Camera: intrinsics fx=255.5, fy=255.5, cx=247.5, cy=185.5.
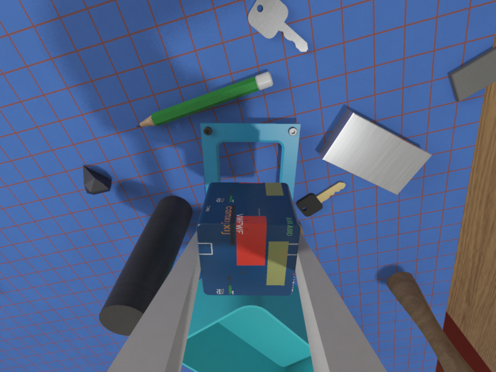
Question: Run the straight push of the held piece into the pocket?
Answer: Yes. It's lined up and straight, so guide it straight in.
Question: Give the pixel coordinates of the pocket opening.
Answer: [250, 171]
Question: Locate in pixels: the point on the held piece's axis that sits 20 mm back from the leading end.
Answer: [248, 236]
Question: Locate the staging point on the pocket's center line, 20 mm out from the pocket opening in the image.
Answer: [250, 182]
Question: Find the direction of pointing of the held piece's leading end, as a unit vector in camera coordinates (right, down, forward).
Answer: [0.01, -0.47, 0.88]
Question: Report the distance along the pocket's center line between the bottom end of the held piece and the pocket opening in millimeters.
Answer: 62.1 mm
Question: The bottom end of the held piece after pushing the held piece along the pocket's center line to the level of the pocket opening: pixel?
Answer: [248, 172]
